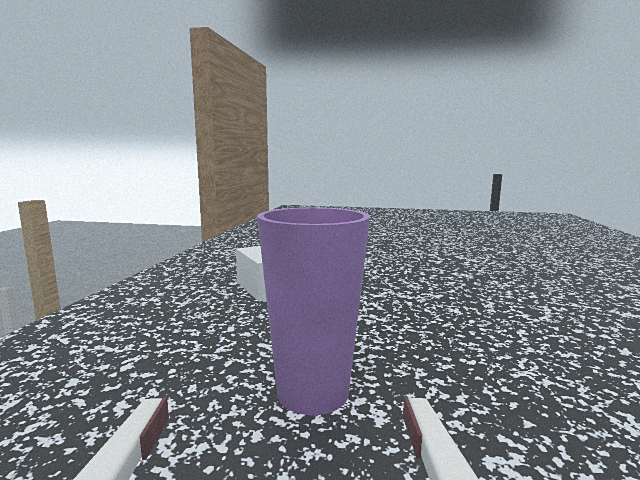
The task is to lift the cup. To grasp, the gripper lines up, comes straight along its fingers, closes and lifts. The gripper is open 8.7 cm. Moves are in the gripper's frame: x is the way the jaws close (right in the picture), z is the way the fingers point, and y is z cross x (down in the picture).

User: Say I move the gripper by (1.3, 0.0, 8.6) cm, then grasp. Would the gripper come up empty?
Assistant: No

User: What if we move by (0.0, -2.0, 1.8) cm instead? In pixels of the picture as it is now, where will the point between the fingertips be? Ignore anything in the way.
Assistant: (288, 334)

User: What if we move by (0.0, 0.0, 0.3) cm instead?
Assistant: (286, 401)

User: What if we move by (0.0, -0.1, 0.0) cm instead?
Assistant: (286, 405)

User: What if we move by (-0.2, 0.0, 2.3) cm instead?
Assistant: (284, 372)
